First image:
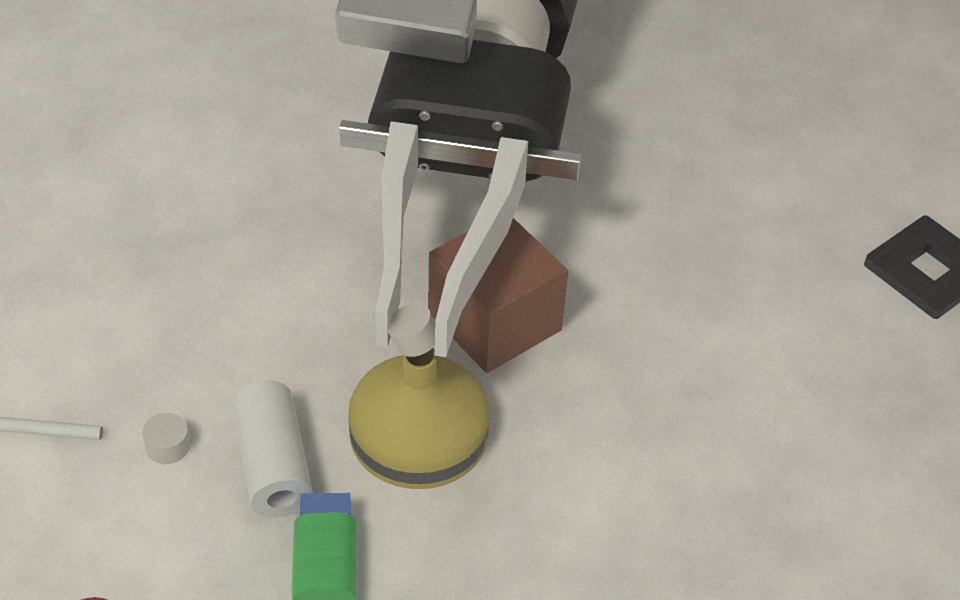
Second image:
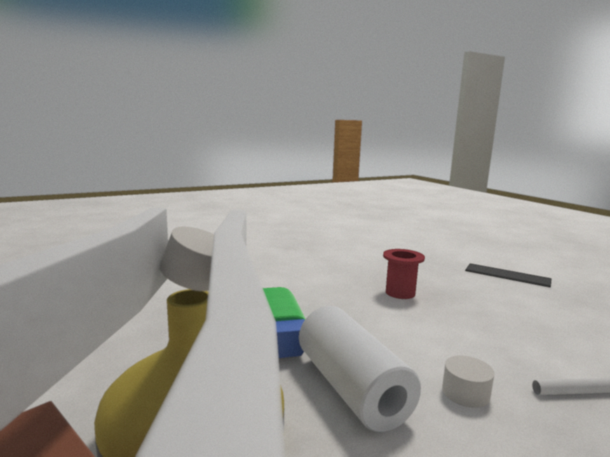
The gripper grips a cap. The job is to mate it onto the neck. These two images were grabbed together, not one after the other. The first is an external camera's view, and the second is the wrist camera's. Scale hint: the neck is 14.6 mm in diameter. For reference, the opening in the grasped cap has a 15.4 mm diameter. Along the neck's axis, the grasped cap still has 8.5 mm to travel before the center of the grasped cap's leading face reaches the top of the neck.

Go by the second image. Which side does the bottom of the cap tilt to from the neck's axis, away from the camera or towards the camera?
Away

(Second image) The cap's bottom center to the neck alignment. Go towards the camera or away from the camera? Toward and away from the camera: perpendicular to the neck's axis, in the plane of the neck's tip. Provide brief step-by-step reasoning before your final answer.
The second image: bottom at [190, 274], neck at [189, 297]
The first image: bottom at [418, 339], neck at [419, 355]
Let g be the gap along the axis, d the offset away from the second image's camera, and s the offset to the right in the second image
s ≈ 0.4 mm
In the second image it looks 7.1 mm out along the axis: 0.92 g + 0.4 d = 7.1
In the first image it looks 6.7 mm out along the axis: 0.63 g - 0.77 d - 0.06 s = 6.7
Solving: g = 8.5 mm, d = -1.8 mm
So: Away

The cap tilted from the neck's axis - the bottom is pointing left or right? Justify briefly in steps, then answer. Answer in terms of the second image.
Bottom at [190, 274]
10 mm back along its center line: [200, 247]
If it were straight, that would be at [188, 244]
The difference has a component of 11.6 px right
At about 3.3 px/mm, that's 11.6 / 3.3 = 3.5 mm
Its rear end leans asin(3.5 / 10) = 20° that way, so its bottom points left
So: Left
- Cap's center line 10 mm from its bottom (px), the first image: [410, 323]
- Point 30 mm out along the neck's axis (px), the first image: [420, 309]
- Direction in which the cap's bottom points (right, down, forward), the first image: [0.33, 0.68, 0.65]
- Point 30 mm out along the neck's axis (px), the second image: [186, 207]
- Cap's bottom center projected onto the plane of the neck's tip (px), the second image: [191, 299]
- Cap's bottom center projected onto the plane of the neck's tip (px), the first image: [418, 352]
